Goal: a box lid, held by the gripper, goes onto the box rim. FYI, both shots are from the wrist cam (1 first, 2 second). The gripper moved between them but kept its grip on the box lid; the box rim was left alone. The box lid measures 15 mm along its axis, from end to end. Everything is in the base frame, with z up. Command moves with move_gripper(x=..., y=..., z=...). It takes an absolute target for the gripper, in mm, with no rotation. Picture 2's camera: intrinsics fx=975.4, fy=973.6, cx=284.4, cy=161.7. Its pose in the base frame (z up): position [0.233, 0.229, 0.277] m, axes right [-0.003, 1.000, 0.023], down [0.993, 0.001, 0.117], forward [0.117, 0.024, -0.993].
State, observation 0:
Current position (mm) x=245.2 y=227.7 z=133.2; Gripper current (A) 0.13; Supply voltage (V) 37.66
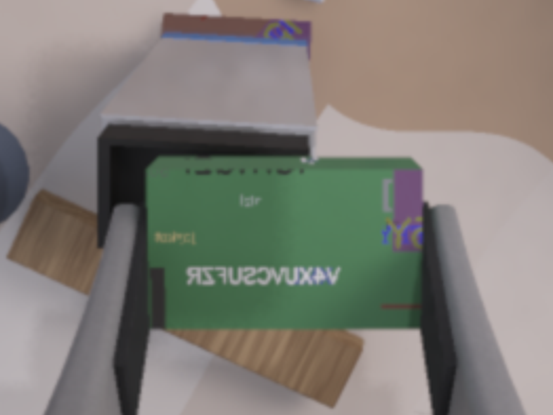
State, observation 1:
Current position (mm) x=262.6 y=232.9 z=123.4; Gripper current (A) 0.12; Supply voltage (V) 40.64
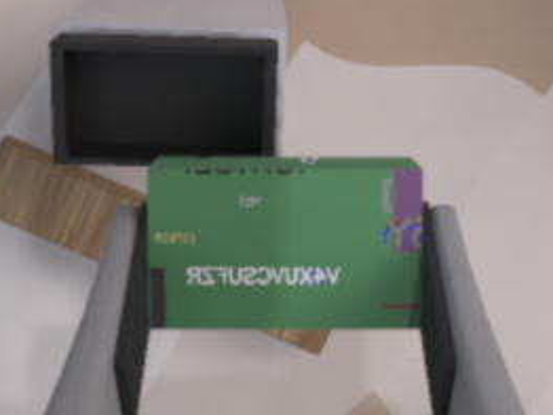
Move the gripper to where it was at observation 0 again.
move_gripper(x=245.2, y=227.7, z=133.2)

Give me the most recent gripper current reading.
0.12 A
